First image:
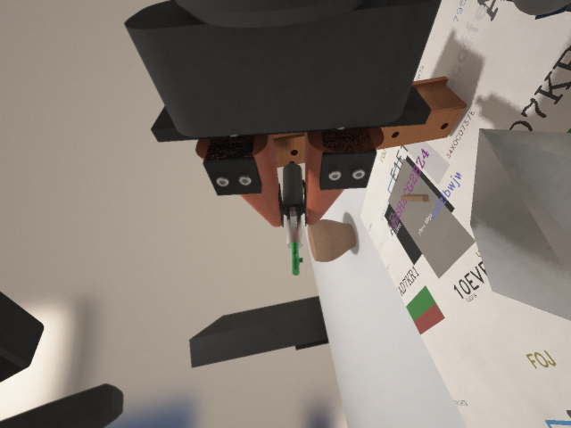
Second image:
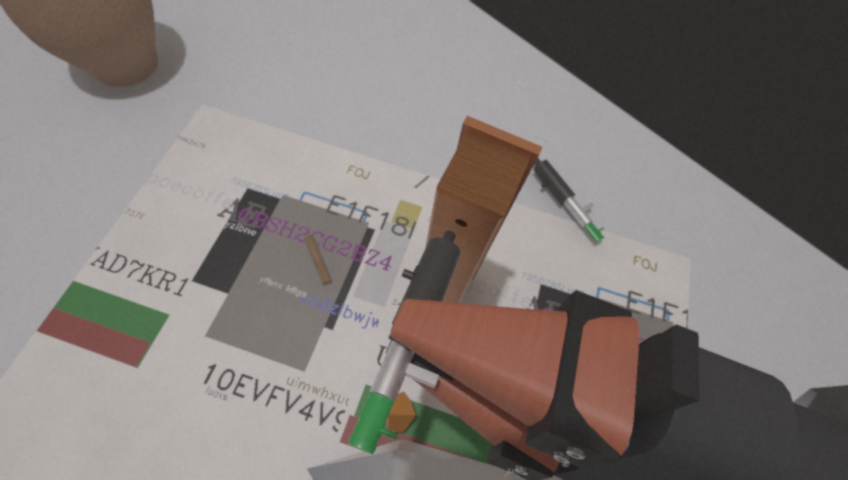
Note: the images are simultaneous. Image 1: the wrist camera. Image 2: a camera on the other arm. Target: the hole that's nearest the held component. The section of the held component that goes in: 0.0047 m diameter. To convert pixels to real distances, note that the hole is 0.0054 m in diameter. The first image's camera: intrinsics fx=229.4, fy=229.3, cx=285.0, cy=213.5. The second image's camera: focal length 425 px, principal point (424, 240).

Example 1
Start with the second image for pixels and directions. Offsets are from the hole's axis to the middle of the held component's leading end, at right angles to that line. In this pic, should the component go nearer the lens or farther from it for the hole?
Farther
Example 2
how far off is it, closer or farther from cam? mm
closer, 3.2 mm
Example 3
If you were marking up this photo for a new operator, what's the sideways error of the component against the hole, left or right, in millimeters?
Left, 1.9 mm
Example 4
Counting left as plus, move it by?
-1.9 mm
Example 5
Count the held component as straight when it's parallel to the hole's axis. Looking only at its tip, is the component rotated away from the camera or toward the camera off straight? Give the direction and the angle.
Away from the camera, 9.9°
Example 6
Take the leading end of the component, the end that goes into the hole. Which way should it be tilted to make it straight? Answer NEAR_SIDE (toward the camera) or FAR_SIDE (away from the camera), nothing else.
NEAR_SIDE
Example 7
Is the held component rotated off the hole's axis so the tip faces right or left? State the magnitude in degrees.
3.2° left
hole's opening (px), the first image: (294, 152)
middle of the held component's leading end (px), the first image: (291, 163)
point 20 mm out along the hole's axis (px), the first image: (300, 173)
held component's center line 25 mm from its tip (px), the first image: (292, 190)
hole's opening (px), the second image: (461, 223)
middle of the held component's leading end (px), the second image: (450, 234)
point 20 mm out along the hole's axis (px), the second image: (440, 265)
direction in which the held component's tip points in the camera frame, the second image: [0.35, -0.75, 0.56]
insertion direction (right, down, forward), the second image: [0.43, -0.81, 0.41]
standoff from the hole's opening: 8.2 mm
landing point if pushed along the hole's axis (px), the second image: (458, 217)
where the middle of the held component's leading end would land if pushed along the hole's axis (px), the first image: (289, 155)
